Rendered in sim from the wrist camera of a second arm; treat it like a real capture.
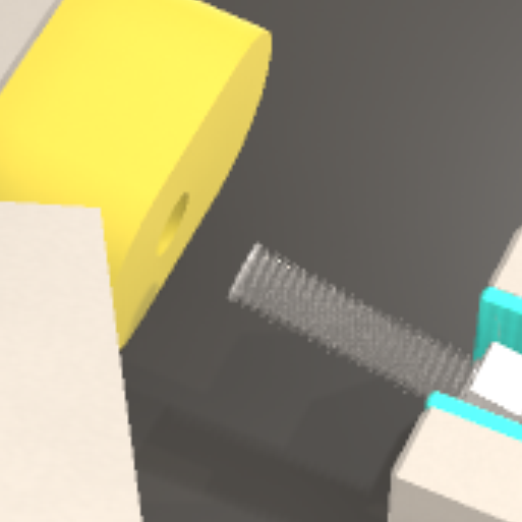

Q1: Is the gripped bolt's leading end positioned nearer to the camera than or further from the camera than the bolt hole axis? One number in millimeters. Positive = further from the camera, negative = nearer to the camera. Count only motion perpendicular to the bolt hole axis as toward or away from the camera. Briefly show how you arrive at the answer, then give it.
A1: Leading end at (242, 270), bolt hole at (172, 224)
Gap along the axis ≈ 9.6 mm
Pushed straight in, it lands at (170, 237)
Its miss has a component of 3.3 px further from the camera
Scale that way ≈ 1.56 px/mm
Offset = 3.3 / 1.56 = 2.1 mm
Answer: 2.1
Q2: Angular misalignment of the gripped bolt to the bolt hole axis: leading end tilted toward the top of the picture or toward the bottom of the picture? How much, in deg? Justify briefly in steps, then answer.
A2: Leading end at (242, 270)
30 mm back along its center line: (468, 389)
If it were straight, that would be at (474, 378)
The difference has a component of 13.2 px toward the bottom of the picture
At about 8.59 px/mm, that's 13.2 / 8.59 = 1.5 mm
Its tail end leans asin(1.5 / 30) = 3° that way, so its leading end points toward the top of the picture
Answer: 3° up
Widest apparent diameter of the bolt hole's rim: 70 px
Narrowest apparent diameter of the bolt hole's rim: 13 px
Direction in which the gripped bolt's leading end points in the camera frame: [-0.87, -0.47, 0.13]
